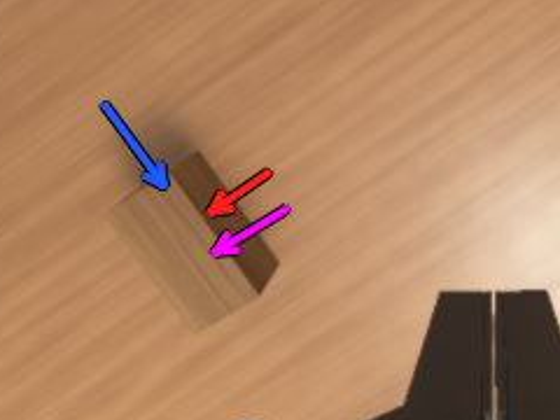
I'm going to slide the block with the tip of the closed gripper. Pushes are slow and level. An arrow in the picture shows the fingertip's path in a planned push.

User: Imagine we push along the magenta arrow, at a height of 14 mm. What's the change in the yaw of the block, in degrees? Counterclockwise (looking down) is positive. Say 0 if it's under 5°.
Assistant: -31
